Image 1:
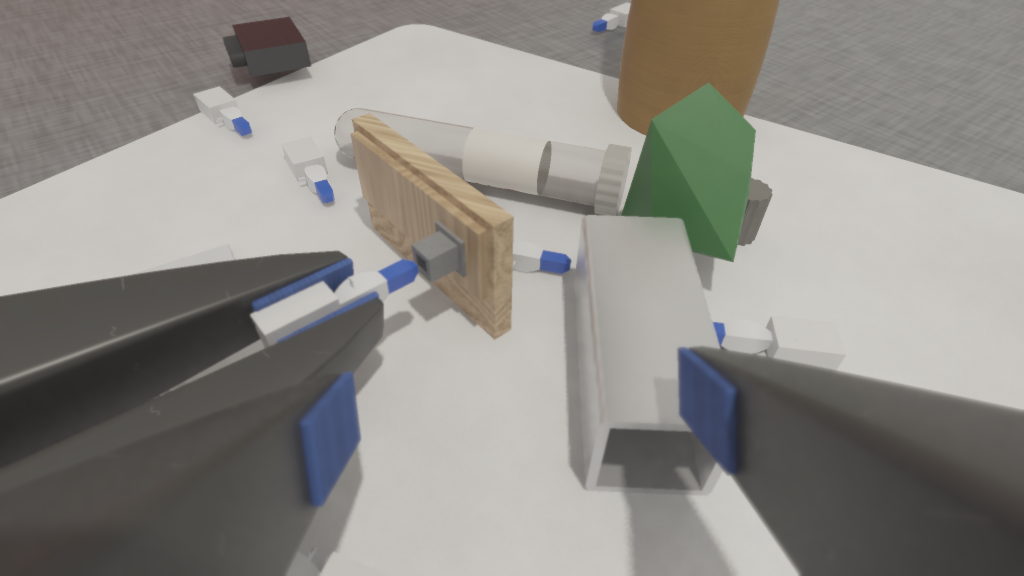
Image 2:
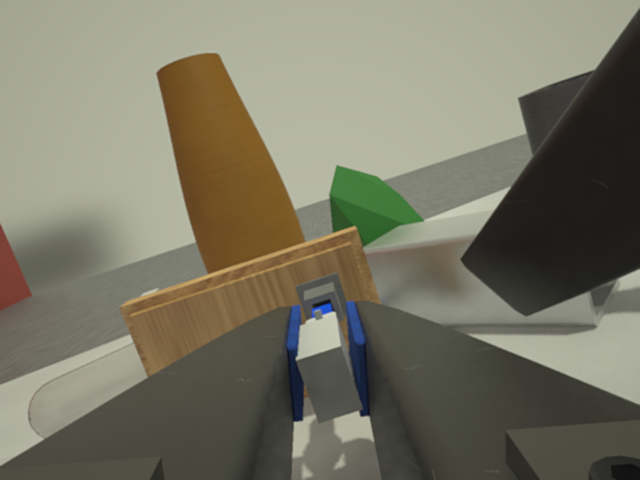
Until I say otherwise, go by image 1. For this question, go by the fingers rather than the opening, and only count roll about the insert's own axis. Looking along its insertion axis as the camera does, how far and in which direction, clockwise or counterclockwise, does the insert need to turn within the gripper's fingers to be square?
It needs to turn 14° clockwise in the fingers.
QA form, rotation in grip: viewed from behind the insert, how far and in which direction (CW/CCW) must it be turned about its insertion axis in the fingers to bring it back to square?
14° CW
